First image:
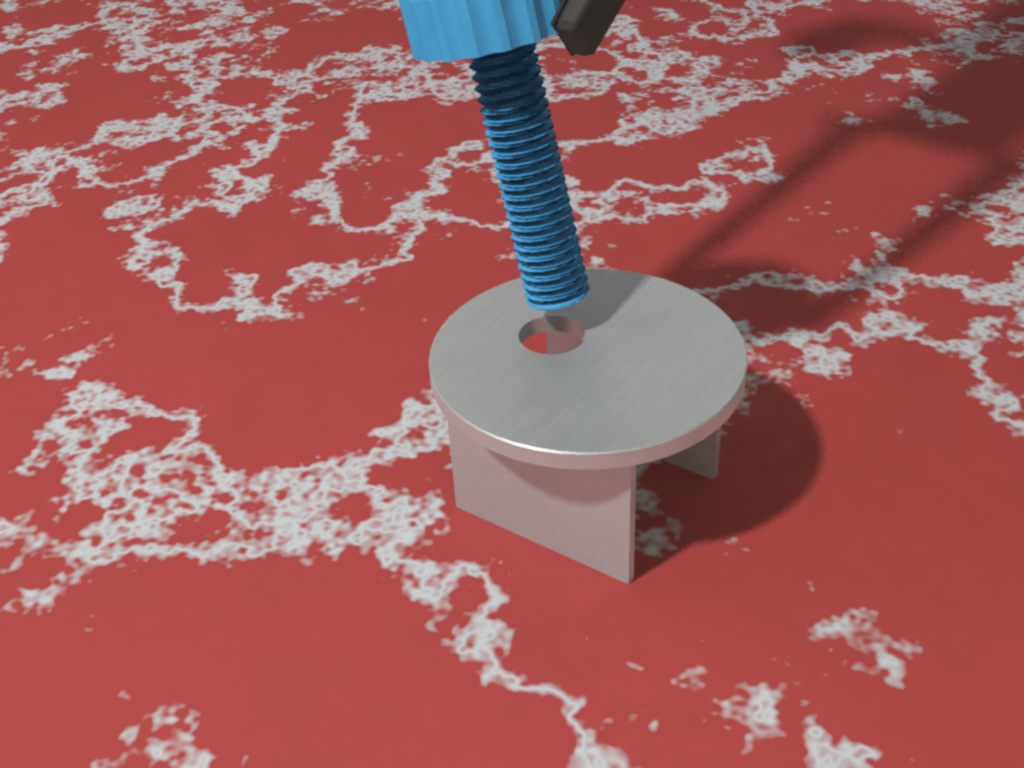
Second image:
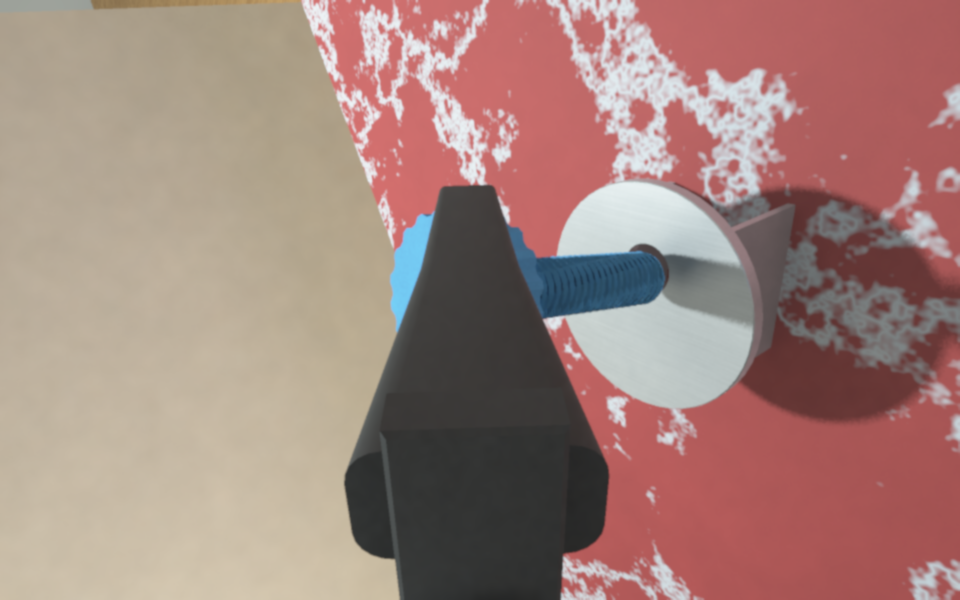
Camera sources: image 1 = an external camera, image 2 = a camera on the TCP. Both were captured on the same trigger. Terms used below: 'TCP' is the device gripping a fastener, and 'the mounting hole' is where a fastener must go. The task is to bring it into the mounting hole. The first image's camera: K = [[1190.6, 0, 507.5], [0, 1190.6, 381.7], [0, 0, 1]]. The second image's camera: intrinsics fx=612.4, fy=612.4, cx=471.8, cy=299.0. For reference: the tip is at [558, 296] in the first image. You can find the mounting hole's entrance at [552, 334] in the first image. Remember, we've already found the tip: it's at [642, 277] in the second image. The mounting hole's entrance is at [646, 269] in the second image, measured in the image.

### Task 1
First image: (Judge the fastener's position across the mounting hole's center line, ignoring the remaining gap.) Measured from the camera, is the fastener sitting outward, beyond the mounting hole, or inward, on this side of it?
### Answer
Outward
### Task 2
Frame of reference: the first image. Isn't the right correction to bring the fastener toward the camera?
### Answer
Yes
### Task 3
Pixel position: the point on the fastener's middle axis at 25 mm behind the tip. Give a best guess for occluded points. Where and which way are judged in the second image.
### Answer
[600, 282]
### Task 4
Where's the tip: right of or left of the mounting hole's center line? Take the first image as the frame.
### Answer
Right
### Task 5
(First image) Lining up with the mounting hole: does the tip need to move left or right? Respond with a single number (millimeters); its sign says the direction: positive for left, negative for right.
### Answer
2
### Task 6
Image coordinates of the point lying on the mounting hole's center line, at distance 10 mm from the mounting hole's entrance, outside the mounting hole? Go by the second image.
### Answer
[629, 276]
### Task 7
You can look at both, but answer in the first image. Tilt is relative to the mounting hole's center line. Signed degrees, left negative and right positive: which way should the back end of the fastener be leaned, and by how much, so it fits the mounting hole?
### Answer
+10.6°
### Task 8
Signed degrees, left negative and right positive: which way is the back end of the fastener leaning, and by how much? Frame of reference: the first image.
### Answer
-10.6°
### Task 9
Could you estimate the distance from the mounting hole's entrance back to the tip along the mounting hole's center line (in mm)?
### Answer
10
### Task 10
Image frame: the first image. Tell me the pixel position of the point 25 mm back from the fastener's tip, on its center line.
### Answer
[540, 220]
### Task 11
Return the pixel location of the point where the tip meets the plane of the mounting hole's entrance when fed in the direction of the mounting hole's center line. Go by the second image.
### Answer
[659, 270]
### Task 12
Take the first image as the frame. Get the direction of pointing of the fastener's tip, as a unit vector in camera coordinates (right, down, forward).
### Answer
[0.23, 0.86, 0.45]
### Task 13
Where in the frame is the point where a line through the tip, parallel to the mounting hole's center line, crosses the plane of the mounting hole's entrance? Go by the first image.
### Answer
[559, 324]
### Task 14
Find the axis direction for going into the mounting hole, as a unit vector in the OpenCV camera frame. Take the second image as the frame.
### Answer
[0.78, -0.30, 0.55]
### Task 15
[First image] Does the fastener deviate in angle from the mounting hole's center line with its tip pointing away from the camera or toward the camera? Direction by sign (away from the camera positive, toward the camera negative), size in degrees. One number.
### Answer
-9.0
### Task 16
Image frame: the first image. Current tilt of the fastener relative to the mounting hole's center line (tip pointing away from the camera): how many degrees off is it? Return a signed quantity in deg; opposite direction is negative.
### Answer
-9.0
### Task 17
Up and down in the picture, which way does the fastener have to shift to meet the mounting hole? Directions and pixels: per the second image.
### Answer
Up
